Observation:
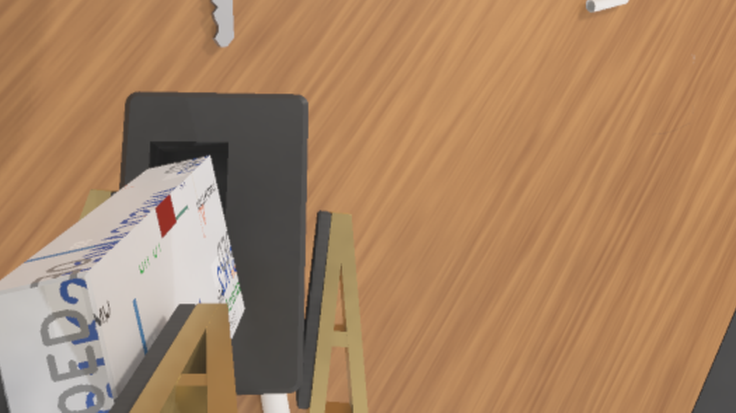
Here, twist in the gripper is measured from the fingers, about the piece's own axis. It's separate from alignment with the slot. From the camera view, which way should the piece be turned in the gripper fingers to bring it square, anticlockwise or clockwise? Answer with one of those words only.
clockwise

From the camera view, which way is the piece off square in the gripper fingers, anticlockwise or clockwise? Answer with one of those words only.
anticlockwise

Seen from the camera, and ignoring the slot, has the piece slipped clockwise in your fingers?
No

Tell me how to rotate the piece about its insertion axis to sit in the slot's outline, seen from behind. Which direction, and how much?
Clockwise, 13 degrees

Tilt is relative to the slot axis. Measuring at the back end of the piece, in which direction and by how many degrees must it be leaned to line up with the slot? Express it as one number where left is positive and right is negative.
-7°

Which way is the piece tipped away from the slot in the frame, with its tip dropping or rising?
rising

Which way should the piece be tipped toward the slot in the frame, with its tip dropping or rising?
dropping

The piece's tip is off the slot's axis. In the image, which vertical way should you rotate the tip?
Down

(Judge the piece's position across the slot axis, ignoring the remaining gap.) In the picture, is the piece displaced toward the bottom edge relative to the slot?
Yes

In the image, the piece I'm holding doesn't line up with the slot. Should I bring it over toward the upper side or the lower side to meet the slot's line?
upper

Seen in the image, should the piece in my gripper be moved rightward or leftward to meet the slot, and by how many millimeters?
Leftward, 2.4 mm

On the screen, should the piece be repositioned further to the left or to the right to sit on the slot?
It should be repositioned further to the left.
